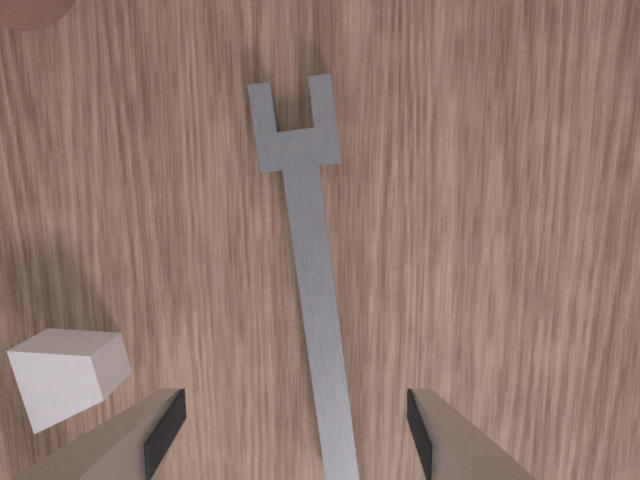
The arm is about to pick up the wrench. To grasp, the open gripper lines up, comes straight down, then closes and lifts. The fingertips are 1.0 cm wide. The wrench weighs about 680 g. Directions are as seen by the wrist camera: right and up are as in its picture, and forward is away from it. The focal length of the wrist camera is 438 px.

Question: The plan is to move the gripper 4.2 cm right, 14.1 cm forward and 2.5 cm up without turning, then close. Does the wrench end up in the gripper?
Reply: No
